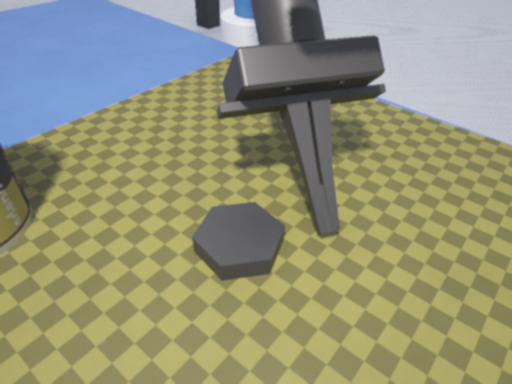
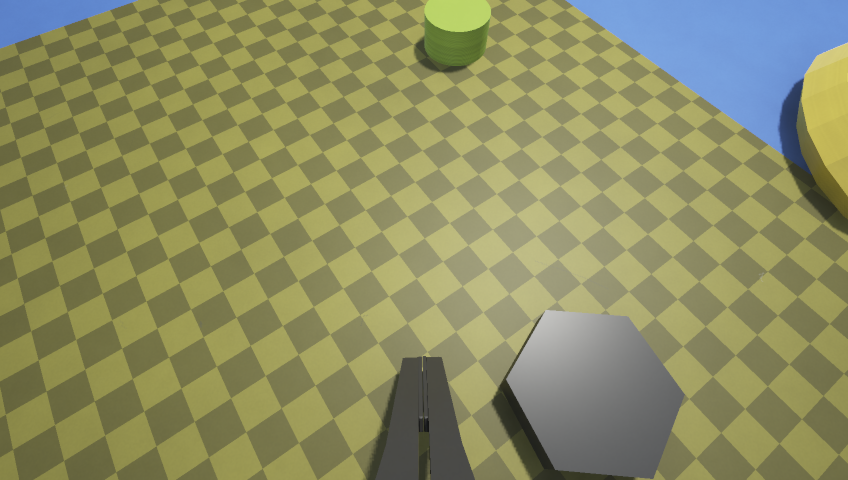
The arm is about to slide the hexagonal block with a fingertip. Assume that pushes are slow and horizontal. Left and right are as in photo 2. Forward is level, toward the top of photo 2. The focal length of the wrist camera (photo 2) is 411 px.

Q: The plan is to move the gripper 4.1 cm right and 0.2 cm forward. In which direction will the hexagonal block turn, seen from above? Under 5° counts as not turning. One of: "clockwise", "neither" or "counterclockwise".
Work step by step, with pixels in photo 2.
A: The push goes from (422, 362) to (538, 355).
In photo 2, it goes mostly right.
The center of mass is at (587, 389).
The push's line passes above the center of mass.
Pushing right, above the center of mass, turns it clockwise.
Answer: clockwise
